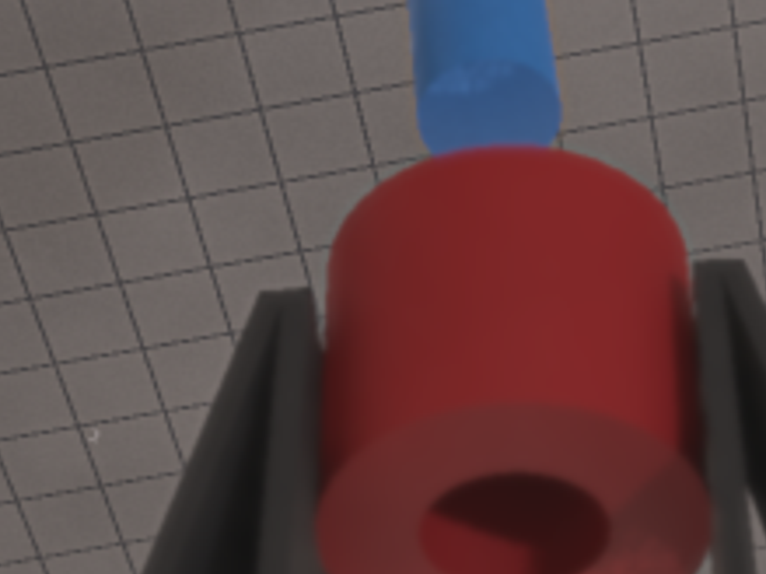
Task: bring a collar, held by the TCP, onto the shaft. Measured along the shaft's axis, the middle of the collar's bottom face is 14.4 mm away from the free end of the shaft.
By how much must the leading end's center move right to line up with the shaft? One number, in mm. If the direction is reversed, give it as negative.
0.0
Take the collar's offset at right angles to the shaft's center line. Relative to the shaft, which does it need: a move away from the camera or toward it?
toward
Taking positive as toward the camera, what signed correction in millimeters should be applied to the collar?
+1.1 mm
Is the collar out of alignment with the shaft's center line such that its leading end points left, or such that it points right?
Right
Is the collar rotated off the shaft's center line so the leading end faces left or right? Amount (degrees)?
Right, 4 deg
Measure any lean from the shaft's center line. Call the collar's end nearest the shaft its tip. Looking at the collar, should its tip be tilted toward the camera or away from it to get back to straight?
away
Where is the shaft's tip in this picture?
(489, 116)
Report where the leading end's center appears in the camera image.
(508, 273)
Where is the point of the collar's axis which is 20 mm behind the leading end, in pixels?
(514, 528)
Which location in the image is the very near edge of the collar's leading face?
(491, 142)
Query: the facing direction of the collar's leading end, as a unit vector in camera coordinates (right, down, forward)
[-0.04, -0.68, 0.73]
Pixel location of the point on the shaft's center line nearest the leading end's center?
(506, 260)
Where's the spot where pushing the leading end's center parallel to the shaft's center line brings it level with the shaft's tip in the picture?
(491, 129)
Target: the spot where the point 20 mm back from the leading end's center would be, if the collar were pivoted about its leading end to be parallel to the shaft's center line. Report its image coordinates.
(535, 509)
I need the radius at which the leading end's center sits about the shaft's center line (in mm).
1.1 mm
